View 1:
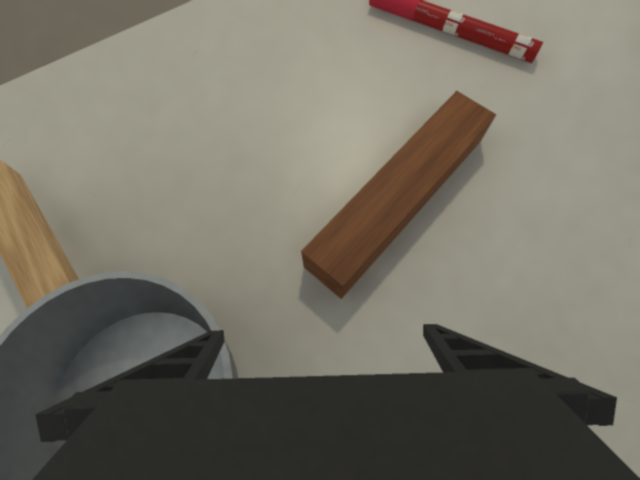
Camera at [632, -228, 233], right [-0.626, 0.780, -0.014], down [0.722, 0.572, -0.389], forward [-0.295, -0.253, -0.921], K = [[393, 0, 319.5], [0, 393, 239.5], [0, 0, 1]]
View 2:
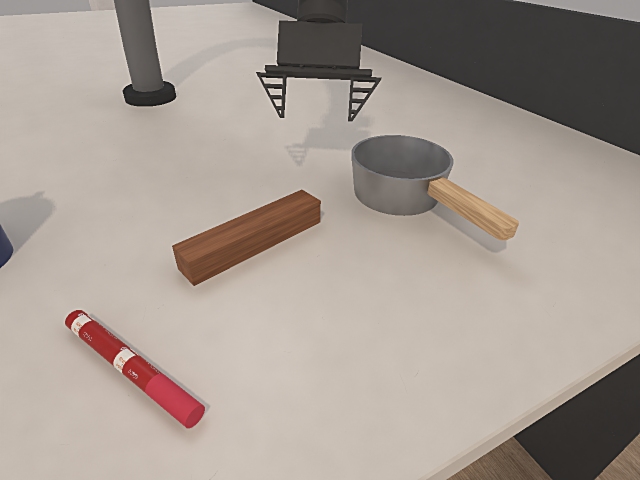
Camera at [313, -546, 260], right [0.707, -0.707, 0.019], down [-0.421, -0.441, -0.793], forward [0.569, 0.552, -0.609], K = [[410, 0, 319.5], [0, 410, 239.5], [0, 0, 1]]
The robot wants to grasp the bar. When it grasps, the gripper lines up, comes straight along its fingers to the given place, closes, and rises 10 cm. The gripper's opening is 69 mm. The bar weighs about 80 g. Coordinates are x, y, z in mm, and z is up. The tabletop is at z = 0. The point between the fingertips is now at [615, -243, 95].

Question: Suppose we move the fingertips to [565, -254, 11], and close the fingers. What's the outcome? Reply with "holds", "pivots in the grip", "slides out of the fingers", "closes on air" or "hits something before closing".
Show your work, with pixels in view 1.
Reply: Open fingertips: [303, 279] and [420, 276]
Their height above the table: 11 mm
Way in: clear.
The fingers overlap it by 19 mm from their tips.
They meet a corner or a slope.
That's too steep for friction to hold.
Answer: slides out of the fingers

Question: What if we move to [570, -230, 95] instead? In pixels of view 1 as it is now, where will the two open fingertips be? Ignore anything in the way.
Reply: [332, 262] and [518, 256]

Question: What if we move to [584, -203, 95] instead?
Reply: [367, 338] and [568, 332]
